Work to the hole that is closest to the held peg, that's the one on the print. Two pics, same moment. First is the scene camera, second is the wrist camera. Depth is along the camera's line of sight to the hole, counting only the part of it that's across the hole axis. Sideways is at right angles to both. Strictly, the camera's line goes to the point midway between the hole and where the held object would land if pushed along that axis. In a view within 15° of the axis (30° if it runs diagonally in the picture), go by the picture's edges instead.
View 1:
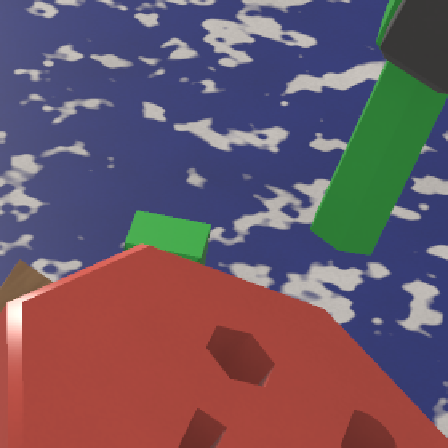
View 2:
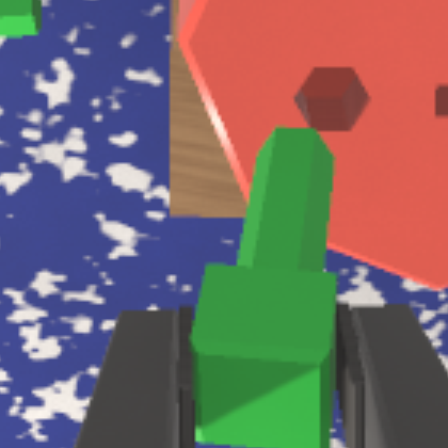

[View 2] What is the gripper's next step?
Swing the held peg's back end 11.0° to the right and 9.4° nearer to the camera, pivoting on its tip. Roll it 2.1° clockwise, as seen from its back end. Shift the held peg 7 mm to the right and 3 mm further from the camera. Then slide it straight in.
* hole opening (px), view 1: (240, 355)
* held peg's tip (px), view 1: (342, 235)
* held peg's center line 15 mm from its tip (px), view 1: (384, 147)
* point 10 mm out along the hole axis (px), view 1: (275, 313)
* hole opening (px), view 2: (332, 99)
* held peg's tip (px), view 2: (296, 155)
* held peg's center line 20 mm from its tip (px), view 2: (282, 253)
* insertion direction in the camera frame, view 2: [0.00, -0.24, 0.97]
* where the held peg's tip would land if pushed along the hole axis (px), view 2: (285, 90)
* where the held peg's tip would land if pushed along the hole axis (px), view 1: (260, 334)

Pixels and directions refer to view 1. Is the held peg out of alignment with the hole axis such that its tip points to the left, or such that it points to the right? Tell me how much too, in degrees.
12.6° right

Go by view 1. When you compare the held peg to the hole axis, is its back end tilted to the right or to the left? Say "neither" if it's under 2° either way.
left

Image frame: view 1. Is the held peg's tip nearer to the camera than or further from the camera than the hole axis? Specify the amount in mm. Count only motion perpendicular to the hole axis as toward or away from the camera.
7 mm further
